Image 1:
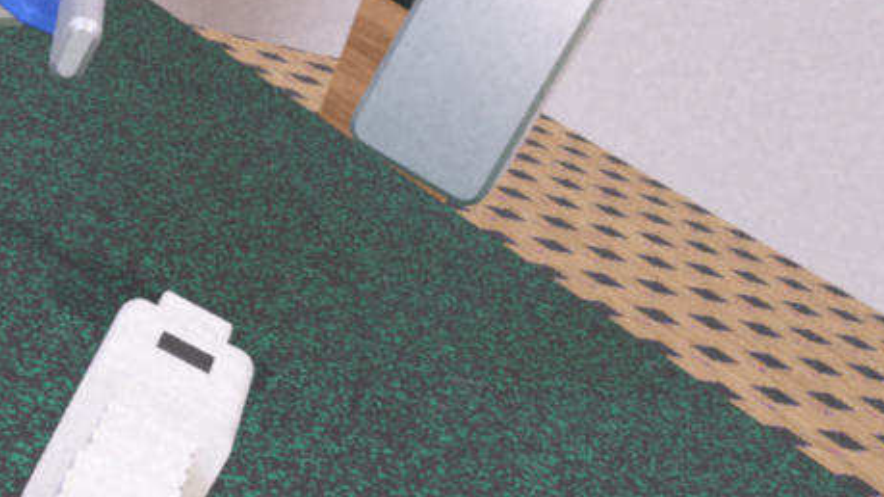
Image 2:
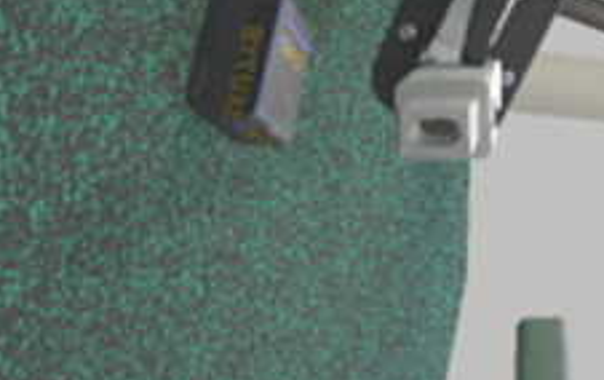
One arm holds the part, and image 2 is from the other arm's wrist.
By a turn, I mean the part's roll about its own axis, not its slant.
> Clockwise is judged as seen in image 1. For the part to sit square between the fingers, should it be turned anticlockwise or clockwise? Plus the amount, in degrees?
anticlockwise, 27°
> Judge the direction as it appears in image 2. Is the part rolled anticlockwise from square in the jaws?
yes
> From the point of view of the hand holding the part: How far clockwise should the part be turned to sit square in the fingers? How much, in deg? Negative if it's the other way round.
-27
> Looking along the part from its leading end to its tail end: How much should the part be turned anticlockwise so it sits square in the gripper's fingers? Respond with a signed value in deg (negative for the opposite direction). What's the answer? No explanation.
-27
